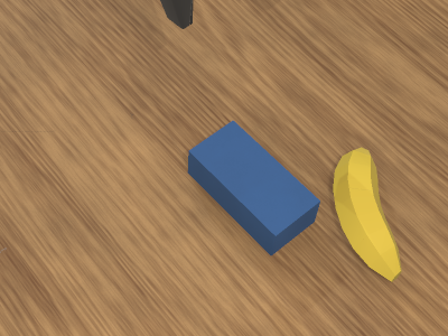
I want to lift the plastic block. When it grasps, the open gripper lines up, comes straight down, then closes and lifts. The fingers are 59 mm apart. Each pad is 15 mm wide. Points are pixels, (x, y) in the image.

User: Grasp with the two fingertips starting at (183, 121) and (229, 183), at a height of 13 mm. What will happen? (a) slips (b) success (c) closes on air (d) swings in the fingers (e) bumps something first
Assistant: e
